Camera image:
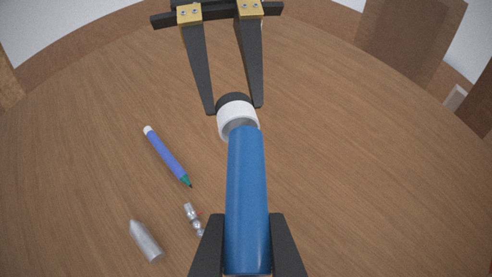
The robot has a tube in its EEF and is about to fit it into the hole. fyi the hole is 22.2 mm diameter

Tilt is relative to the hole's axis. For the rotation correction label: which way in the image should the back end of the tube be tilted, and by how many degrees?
Right, 11°
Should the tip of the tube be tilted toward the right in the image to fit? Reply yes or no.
no
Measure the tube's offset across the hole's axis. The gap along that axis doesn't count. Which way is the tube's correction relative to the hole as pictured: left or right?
Left
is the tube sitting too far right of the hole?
yes
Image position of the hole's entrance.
(239, 130)
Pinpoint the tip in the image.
(245, 137)
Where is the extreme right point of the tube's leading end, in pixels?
(263, 135)
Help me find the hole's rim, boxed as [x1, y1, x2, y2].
[221, 117, 257, 142]
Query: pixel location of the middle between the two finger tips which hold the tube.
(246, 216)
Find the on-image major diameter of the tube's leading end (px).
35
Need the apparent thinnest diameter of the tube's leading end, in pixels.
23
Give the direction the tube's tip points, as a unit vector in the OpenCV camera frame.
[-0.01, -0.76, 0.65]
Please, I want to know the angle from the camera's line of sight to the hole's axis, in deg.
48
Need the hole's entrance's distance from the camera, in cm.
13.0 cm
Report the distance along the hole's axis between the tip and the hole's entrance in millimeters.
4.5 mm
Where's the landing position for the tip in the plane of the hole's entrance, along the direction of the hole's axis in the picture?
(244, 132)
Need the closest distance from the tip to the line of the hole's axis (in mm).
3.1
